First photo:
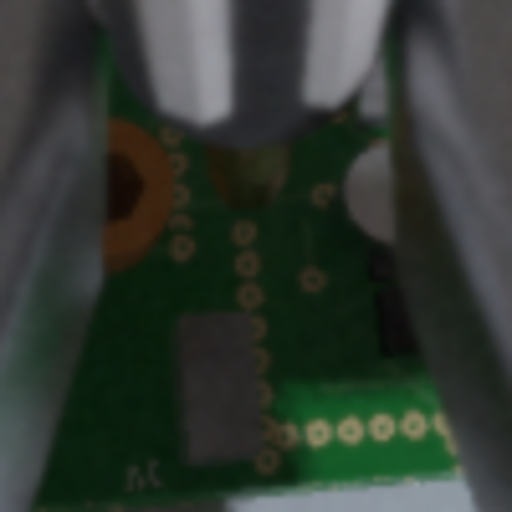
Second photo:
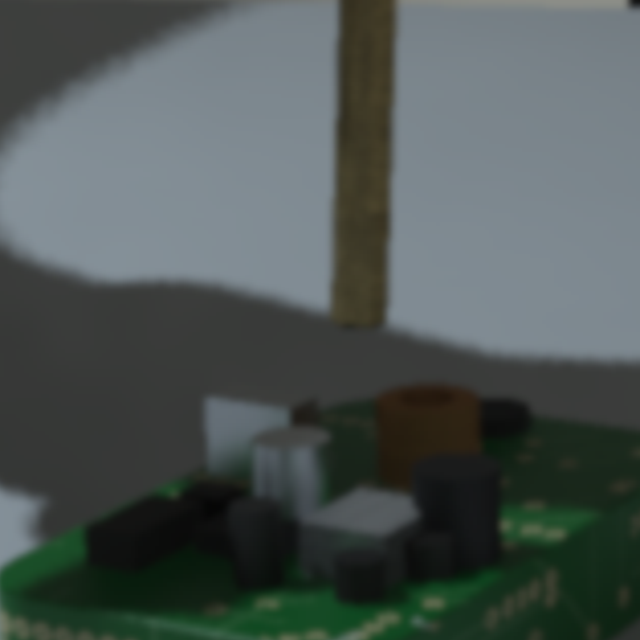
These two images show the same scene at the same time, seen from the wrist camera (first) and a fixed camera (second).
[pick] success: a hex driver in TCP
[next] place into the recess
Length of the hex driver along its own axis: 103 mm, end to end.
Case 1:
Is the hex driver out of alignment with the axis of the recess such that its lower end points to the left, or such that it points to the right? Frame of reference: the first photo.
right

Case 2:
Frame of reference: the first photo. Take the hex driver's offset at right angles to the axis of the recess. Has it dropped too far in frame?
Yes

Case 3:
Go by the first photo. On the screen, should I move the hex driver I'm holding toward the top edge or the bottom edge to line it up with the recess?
top

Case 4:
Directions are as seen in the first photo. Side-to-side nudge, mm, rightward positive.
-8.6 mm

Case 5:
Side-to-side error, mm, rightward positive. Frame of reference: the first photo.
8.6 mm

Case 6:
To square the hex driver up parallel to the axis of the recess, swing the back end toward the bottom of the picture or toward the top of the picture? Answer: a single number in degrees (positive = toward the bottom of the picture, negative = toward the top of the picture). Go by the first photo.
-0.8

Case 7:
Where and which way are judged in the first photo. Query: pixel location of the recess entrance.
[105, 186]

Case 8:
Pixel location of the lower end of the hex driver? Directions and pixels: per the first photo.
[248, 175]

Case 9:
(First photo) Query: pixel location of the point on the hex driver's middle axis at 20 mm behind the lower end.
[247, 105]

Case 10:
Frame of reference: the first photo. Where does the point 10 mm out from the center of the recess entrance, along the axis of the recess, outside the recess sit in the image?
[114, 154]

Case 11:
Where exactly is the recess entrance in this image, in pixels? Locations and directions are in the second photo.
[427, 398]

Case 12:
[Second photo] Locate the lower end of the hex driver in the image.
[358, 324]

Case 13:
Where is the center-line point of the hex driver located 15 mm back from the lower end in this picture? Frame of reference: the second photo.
[363, 151]

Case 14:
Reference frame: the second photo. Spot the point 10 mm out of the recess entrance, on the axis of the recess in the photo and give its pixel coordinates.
[424, 289]

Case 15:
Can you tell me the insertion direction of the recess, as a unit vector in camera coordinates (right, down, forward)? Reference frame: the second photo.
[0.02, 0.95, 0.31]

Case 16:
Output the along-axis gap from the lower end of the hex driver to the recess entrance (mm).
8.6

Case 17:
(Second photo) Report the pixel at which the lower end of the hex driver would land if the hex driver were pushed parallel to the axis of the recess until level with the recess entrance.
[362, 420]

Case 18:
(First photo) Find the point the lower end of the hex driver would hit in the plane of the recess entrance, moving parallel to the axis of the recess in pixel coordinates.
[233, 202]
